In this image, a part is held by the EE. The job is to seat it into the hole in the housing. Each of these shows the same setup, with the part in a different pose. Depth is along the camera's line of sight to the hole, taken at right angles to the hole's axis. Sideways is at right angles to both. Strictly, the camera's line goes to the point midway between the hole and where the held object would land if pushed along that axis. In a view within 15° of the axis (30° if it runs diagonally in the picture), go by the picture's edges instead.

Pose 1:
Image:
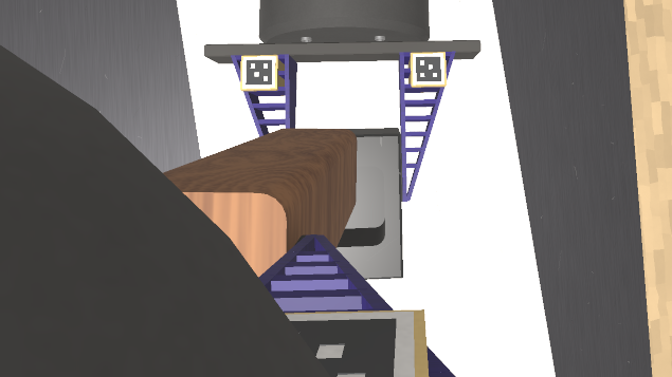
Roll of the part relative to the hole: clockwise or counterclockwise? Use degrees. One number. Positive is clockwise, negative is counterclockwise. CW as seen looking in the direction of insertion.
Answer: 2

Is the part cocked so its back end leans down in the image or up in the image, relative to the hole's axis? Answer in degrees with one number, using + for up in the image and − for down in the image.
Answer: 0

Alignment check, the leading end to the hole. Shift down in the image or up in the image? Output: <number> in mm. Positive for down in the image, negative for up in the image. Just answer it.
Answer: 18.3

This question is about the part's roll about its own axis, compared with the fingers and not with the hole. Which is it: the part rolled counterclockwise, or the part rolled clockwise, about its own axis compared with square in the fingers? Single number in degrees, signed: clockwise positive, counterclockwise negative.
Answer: 2

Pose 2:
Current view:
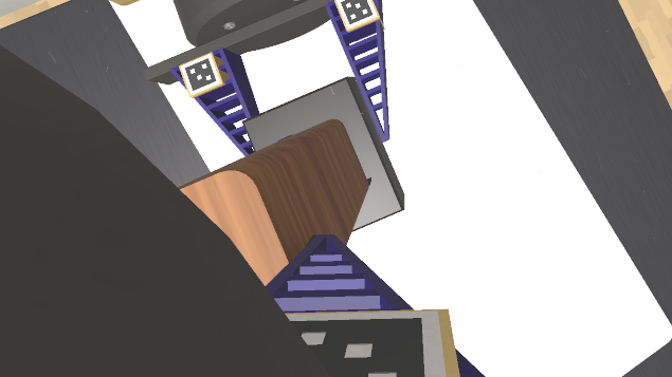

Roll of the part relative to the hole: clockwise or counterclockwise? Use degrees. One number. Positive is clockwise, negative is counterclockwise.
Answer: 0

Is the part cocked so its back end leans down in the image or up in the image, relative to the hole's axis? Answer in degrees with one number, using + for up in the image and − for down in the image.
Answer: 0

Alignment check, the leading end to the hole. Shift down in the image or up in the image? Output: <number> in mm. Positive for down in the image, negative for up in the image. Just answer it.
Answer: -0.1

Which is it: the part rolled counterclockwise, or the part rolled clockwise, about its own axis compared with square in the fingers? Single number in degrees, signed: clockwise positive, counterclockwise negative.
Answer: -22

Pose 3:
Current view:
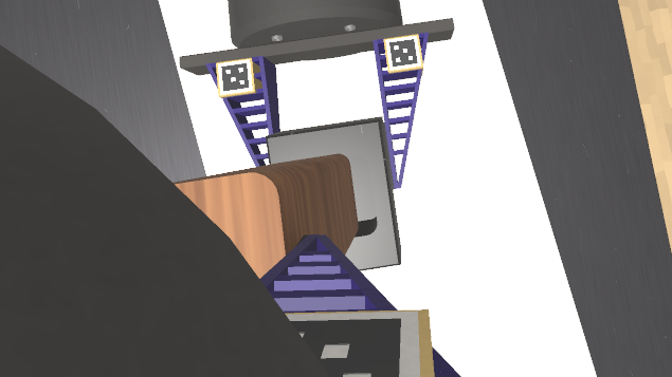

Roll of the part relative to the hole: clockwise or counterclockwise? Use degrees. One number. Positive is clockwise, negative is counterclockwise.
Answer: 0

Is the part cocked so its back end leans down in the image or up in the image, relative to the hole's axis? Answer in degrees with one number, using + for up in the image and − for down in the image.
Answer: 5

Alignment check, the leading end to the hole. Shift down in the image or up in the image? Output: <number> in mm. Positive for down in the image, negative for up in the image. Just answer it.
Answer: 2.1

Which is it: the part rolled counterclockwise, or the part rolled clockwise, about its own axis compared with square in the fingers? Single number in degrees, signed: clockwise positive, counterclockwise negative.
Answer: -7

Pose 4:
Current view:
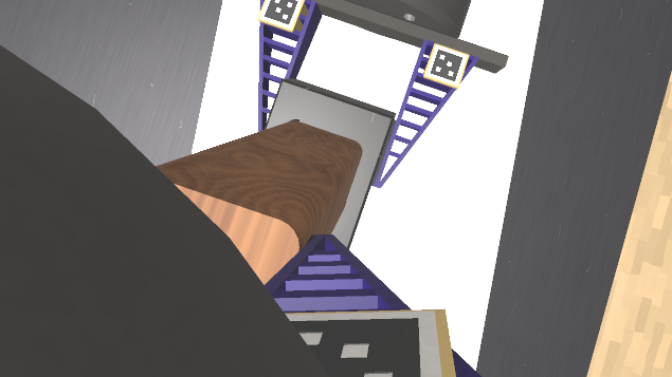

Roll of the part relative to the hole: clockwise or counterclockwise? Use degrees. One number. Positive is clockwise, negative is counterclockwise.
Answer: 0

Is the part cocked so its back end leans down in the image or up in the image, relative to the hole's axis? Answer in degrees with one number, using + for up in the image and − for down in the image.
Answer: 0

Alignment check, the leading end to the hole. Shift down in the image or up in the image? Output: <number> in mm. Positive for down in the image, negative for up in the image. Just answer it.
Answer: -0.1

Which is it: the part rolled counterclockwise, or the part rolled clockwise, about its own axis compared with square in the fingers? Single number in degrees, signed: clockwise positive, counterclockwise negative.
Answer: 20

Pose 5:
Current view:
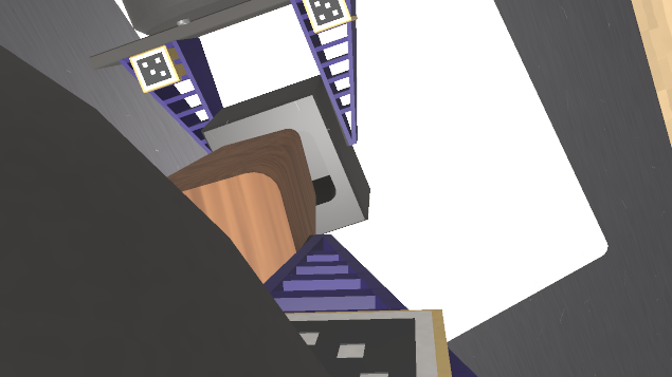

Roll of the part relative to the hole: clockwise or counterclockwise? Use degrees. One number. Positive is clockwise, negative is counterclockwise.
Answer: 6

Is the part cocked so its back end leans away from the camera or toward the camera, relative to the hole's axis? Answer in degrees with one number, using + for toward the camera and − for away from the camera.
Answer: 19

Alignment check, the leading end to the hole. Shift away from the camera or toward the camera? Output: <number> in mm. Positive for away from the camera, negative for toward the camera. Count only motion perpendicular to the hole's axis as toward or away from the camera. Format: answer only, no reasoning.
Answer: 1.2

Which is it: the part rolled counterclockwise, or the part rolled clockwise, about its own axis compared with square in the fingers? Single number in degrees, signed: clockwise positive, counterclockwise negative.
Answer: -14

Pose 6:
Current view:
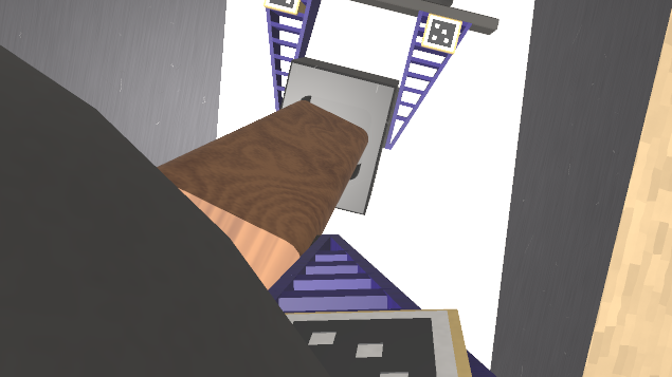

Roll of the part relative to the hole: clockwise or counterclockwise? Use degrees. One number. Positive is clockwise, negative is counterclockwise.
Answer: 13

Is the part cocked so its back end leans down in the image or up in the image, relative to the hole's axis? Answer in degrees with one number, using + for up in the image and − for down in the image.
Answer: 1

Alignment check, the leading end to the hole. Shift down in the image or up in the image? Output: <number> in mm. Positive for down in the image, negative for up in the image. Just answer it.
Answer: 0.2

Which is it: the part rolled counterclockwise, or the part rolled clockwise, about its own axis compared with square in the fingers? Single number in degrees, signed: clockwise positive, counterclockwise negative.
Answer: 28

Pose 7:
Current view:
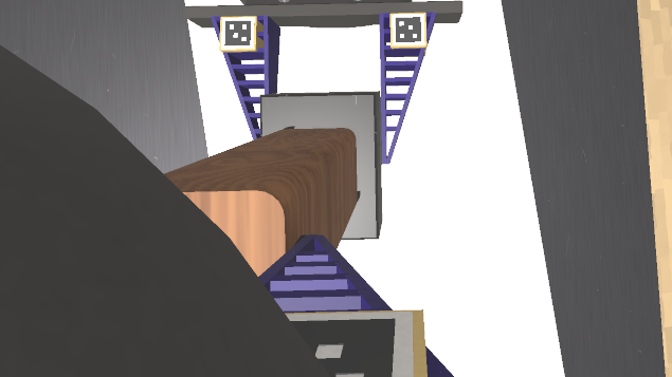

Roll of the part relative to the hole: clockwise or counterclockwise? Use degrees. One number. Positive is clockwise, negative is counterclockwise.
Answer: 0

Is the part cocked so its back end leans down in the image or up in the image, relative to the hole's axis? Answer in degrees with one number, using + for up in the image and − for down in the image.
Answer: 0

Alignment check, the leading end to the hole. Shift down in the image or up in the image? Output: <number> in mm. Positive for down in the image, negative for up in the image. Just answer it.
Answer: 0.0

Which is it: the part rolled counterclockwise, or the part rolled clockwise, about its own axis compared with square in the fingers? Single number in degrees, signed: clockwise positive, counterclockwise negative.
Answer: 0

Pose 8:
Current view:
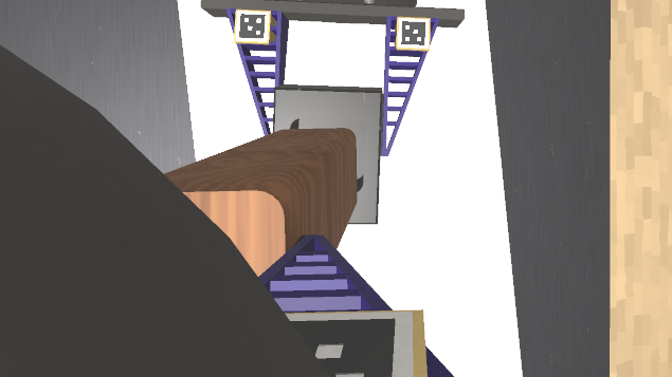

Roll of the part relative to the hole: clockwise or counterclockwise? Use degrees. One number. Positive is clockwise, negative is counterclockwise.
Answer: -3

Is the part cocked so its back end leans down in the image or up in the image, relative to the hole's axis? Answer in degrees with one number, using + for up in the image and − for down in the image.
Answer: 2

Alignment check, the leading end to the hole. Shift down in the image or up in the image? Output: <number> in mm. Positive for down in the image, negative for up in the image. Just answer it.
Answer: -0.5

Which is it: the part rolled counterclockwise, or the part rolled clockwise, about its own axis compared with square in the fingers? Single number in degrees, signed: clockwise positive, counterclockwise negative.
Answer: 0
